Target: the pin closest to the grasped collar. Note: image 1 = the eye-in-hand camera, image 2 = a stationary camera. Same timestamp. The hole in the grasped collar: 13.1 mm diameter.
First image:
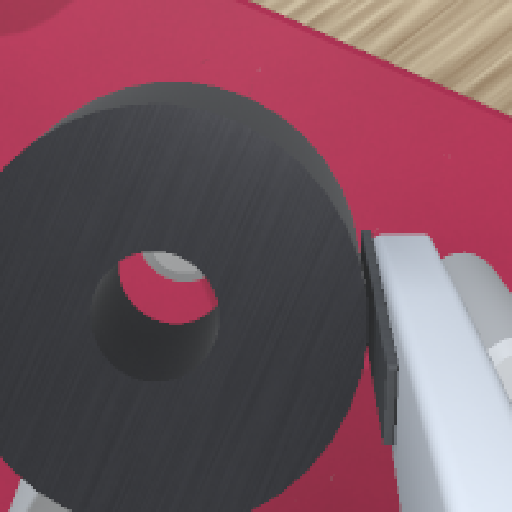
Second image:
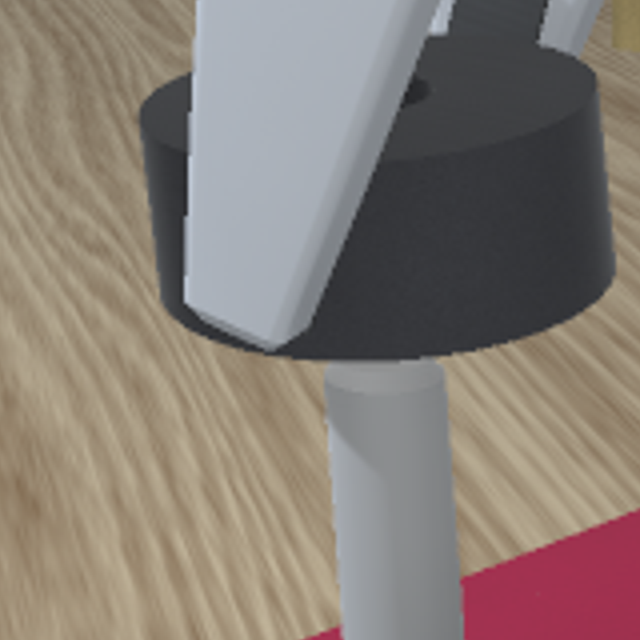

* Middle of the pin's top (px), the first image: (184, 238)
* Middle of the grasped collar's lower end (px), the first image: (174, 266)
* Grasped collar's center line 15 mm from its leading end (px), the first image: (158, 307)
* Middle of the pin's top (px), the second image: (383, 357)
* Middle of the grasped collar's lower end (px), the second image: (383, 275)
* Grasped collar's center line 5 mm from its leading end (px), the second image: (377, 225)
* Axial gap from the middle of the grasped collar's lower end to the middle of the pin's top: 8.4 mm
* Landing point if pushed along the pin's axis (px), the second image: (389, 361)
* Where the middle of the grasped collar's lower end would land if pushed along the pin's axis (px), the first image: (177, 246)
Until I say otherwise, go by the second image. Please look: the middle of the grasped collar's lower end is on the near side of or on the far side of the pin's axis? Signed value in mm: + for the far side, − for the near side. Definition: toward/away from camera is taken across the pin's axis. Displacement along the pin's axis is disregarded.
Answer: -1.1
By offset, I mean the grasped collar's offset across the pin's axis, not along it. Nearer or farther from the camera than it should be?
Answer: nearer
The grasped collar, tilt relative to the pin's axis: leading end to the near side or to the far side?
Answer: Far side
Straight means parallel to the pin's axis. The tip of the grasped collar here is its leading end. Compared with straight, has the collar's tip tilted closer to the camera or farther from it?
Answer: Farther from the camera.
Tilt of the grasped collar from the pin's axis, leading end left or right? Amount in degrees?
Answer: Right, 2°
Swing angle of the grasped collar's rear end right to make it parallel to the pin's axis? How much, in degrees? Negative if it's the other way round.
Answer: 2
